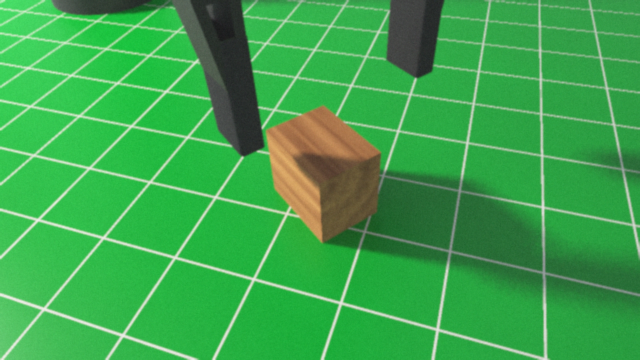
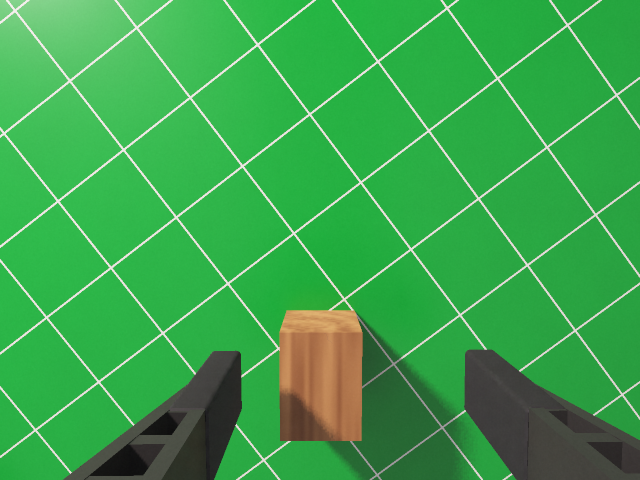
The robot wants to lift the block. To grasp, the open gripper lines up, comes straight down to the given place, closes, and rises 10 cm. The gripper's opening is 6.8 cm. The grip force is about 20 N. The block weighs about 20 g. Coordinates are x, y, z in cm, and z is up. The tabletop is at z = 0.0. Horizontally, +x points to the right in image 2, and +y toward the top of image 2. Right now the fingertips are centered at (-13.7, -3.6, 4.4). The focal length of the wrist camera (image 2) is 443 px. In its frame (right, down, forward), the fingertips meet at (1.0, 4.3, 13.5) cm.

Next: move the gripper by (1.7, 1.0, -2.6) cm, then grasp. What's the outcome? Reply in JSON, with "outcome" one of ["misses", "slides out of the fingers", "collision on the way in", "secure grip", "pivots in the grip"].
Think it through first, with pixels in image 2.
Open fingertips: (299, 327) and (487, 326)
Their height above the table: 1.8 cm
Way in: a finger hits the block at (279, 366).
Answer: {"outcome": "collision on the way in"}
